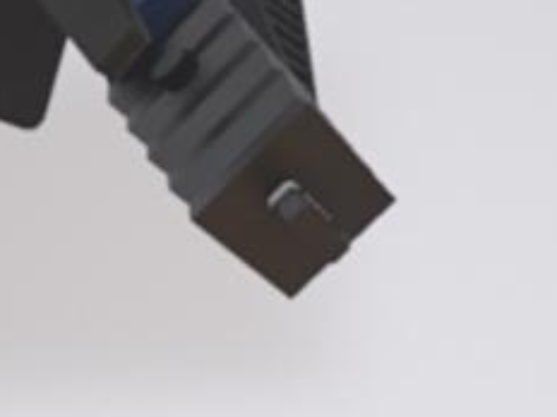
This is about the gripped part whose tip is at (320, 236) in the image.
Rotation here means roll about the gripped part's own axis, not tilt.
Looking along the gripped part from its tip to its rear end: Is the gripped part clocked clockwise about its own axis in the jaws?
Yes
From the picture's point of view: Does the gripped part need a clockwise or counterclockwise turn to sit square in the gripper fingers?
Counterclockwise
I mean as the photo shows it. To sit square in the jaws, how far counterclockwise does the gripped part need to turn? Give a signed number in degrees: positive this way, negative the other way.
11
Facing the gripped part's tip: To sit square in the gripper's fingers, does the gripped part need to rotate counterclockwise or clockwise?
Counterclockwise
